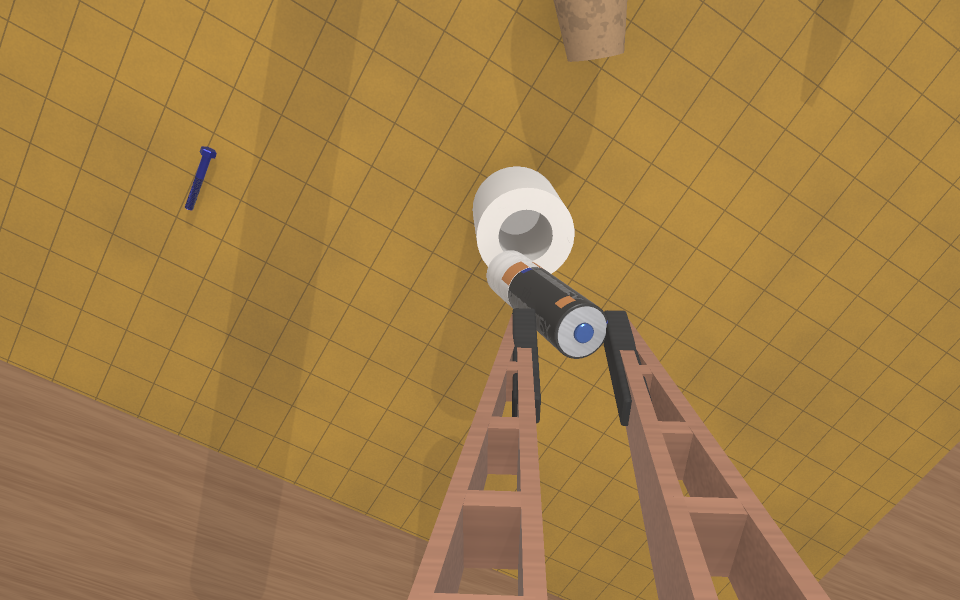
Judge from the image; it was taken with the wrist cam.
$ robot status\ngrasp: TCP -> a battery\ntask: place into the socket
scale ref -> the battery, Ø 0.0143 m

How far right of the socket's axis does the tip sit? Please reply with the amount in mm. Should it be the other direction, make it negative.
-8.6

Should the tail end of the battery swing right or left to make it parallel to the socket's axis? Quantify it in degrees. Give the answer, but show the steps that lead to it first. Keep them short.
Tip at (508, 272)
50 mm back along its center line: (582, 332)
If it were straight, that would be at (526, 346)
The difference has a component of 57.5 px right
At about 4.23 px/mm, that's 57.5 / 4.23 = 13.6 mm
Its tail end leans asin(13.6 / 50) = 16° that way, so its tip points left
Answer: 16° left

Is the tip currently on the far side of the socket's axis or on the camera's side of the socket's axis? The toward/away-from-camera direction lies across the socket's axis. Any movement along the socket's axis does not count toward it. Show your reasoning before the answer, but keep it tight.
Tip at (508, 272), socket at (525, 236)
Gap along the axis ≈ 10.1 mm
Pushed straight in, it lands at (505, 261)
Its miss has a component of 18.2 px away from the camera
Scale that way ≈ 2.97 px/mm
Offset = 18.2 / 2.97 = 6.1 mm
Answer: Far side

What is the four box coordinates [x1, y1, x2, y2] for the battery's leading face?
[486, 250, 529, 294]

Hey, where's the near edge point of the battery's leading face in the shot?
(501, 251)

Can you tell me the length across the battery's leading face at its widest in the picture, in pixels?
47

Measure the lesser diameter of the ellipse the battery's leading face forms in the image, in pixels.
41
